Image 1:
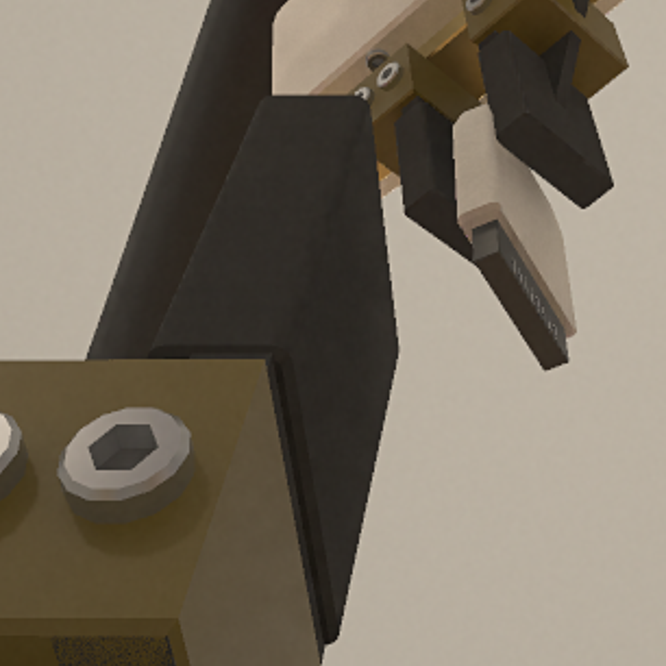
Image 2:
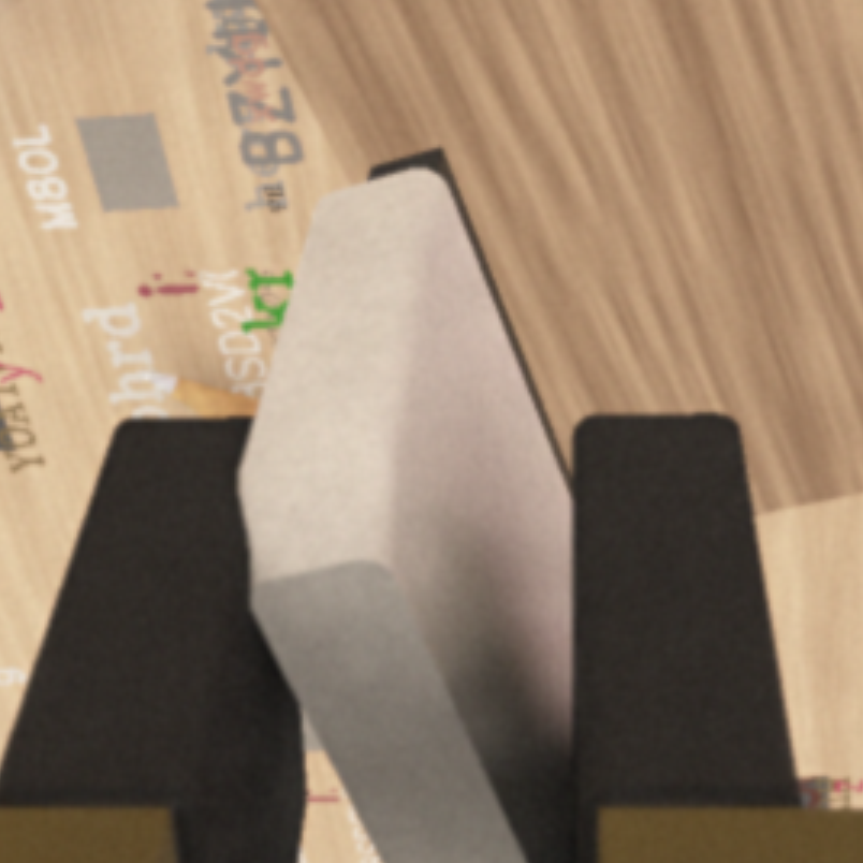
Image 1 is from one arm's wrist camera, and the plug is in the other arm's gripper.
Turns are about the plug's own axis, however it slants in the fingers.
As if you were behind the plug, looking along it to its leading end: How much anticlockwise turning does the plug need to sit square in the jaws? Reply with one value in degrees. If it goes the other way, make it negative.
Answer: -18

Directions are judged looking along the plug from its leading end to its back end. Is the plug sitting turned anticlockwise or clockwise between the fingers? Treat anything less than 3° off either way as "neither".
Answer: Clockwise

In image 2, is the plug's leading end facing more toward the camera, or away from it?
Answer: Away
